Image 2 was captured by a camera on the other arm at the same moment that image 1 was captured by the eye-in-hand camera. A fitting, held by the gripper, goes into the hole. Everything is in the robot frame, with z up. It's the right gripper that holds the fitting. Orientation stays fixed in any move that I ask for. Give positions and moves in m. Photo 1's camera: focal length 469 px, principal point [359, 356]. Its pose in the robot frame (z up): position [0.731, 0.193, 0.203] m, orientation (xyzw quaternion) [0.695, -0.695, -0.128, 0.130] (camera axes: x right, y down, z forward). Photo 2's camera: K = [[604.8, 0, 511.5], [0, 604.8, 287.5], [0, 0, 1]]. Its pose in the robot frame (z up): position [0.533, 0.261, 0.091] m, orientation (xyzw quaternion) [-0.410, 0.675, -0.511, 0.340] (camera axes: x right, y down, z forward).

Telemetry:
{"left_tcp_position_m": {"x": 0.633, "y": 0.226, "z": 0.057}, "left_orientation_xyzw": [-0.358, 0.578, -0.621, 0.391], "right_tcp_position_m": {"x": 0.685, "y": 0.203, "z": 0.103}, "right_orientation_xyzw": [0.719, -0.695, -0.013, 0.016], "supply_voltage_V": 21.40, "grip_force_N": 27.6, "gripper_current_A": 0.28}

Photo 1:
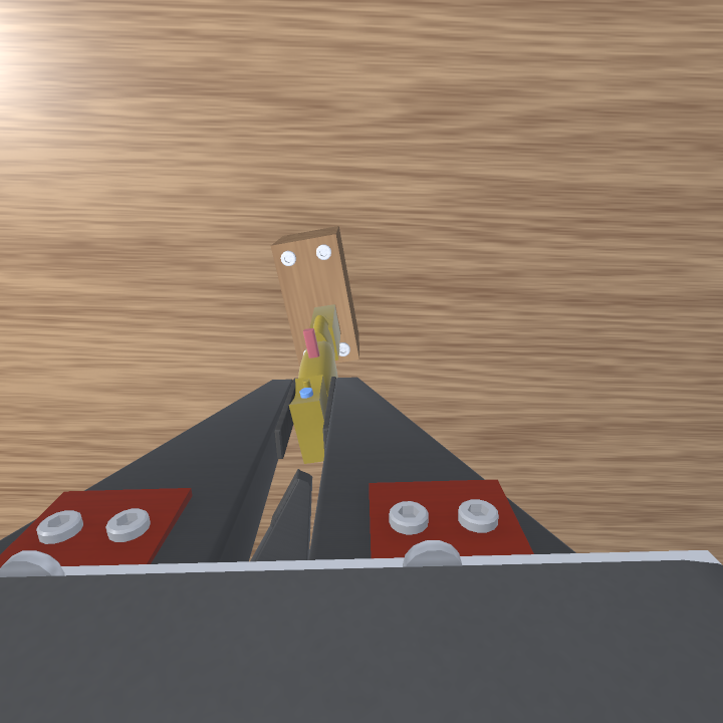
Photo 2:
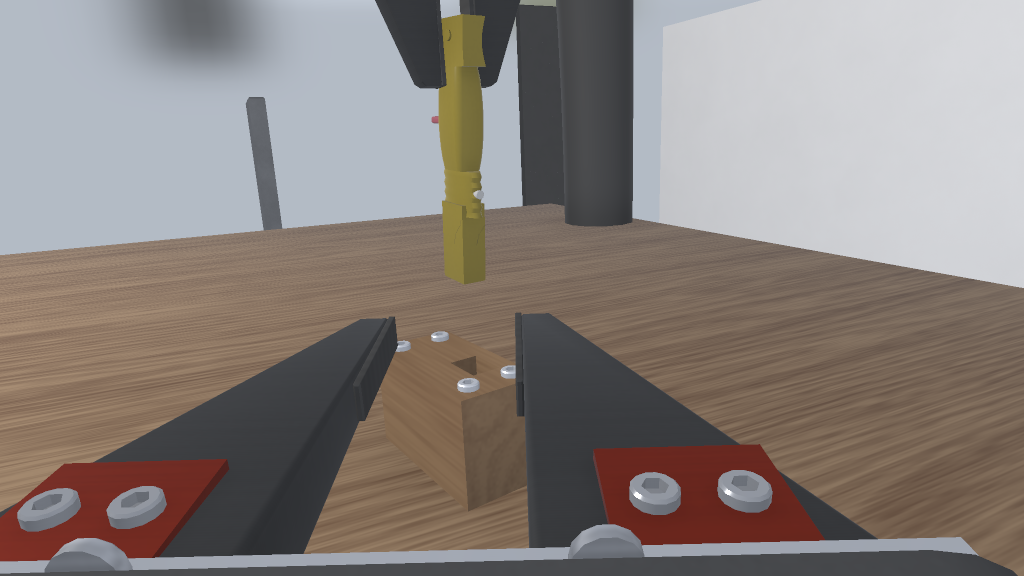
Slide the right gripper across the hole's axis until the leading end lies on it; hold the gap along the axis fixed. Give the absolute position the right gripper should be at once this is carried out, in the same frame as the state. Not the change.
{"x": 0.678, "y": 0.204, "z": 0.103}
